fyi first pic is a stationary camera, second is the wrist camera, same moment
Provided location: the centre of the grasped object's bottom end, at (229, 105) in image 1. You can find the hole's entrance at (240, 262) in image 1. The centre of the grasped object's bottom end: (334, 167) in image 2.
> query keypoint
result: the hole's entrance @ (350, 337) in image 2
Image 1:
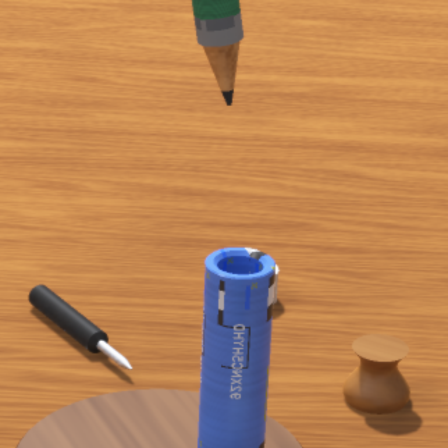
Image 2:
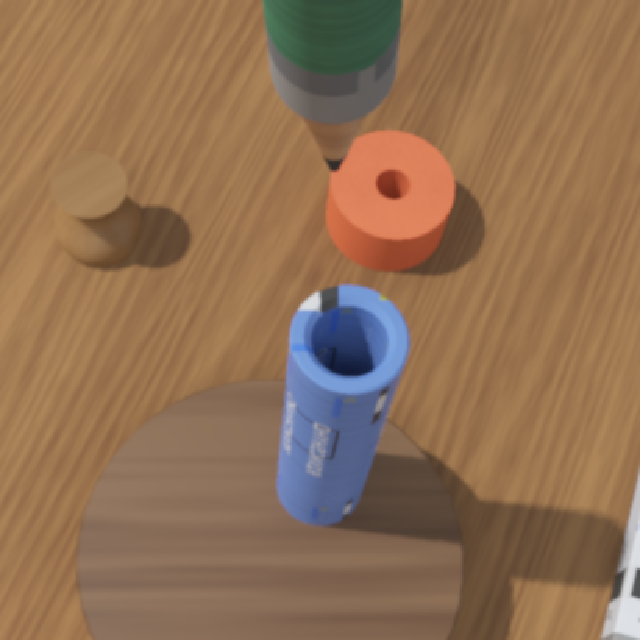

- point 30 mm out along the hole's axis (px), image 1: (245, 163)
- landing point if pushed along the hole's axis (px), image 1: (222, 253)
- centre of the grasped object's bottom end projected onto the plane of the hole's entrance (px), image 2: (310, 351)

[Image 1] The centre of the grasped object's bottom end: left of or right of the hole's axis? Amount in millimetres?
5 mm left

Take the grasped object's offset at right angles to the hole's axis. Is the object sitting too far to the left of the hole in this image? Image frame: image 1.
Yes
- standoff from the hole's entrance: 45 mm

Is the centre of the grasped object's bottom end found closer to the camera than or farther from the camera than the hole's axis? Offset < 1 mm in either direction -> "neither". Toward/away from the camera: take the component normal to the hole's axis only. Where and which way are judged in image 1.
farther

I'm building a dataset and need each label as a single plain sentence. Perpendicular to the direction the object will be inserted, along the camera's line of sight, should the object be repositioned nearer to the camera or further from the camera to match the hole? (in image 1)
It should be repositioned nearer to the camera.
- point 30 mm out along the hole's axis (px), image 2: (374, 225)
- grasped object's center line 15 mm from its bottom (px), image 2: (333, 87)
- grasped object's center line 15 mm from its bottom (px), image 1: (222, 52)

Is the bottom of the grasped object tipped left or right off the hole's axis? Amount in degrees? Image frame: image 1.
9.7° right

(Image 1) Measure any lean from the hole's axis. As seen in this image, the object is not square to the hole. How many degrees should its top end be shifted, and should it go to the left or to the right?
9.7 degrees, to the right
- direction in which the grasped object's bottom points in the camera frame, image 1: [0.10, 0.89, 0.45]

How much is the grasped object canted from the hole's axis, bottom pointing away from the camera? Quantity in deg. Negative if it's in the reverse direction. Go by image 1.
-1.6

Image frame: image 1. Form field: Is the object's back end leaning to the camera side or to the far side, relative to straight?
The back end leans 1.6° to the far side.
